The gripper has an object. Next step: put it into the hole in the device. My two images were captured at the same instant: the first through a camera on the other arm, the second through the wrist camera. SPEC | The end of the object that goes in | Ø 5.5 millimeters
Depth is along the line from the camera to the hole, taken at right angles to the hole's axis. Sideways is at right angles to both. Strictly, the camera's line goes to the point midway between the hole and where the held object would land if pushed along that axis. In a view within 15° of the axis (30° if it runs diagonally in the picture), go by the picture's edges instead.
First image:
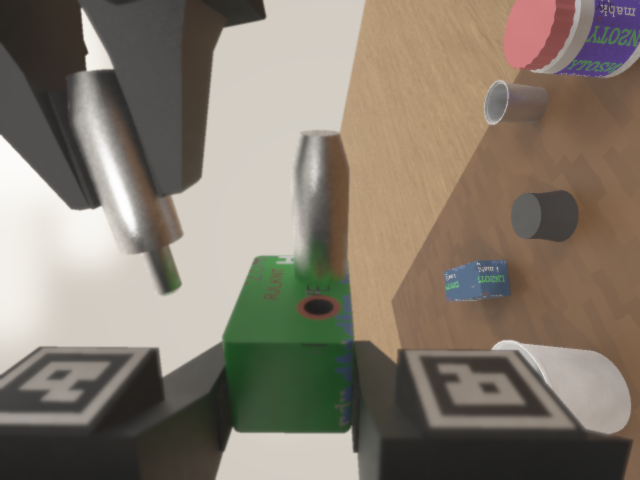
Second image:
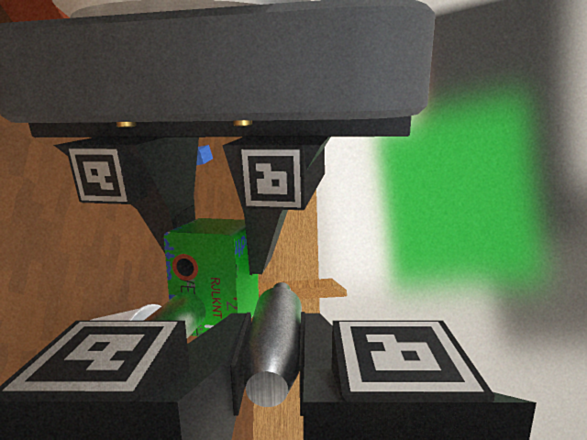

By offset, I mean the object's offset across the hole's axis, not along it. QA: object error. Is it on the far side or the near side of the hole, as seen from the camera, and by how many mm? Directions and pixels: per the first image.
Far side, 12 mm
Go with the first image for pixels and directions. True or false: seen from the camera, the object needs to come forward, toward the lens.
True
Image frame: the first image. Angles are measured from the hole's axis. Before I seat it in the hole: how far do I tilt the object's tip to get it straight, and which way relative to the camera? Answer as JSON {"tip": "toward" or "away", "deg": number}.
{"tip": "away", "deg": 5}
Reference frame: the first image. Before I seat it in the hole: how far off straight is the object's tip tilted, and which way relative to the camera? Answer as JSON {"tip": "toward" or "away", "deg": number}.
{"tip": "toward", "deg": 5}
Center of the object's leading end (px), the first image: (169, 291)
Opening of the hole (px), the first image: (318, 307)
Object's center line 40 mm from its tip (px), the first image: (97, 86)
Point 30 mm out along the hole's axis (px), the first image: (317, 152)
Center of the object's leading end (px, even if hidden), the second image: (281, 289)
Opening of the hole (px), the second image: (185, 267)
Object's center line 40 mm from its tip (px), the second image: (268, 381)
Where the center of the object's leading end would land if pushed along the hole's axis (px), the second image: (282, 289)
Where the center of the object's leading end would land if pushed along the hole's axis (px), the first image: (170, 293)
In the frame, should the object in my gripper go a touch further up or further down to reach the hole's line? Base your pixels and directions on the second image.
up
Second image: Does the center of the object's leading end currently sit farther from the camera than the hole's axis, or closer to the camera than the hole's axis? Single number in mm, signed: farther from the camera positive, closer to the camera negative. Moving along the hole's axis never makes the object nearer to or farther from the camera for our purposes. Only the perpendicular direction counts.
-18
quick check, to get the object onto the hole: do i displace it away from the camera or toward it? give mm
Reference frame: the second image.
away from the camera, 18 mm
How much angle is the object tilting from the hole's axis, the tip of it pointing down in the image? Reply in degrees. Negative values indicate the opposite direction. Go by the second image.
-9
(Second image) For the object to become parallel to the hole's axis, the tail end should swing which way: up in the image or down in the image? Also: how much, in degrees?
Up, 9°
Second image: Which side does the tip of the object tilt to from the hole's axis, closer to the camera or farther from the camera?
Farther
